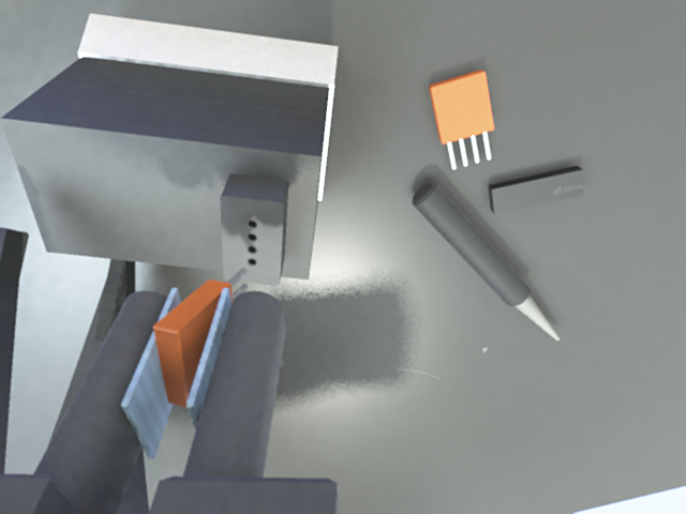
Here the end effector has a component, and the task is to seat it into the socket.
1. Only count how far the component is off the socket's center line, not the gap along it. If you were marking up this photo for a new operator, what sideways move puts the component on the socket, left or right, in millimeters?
Left, 1.4 mm
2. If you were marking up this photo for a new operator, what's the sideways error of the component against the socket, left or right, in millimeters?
Right, 1.4 mm
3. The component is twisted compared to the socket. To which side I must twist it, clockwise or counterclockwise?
Clockwise
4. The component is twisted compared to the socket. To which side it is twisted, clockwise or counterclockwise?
Counterclockwise
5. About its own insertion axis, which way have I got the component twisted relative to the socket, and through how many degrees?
Counterclockwise, through 8 degrees.
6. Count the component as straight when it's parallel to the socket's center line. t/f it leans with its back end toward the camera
true
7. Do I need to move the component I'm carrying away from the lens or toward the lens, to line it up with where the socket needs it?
I need to move it toward the lens.
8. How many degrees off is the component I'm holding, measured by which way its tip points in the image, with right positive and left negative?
19°
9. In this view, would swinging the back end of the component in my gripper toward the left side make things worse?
Yes
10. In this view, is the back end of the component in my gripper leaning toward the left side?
Yes
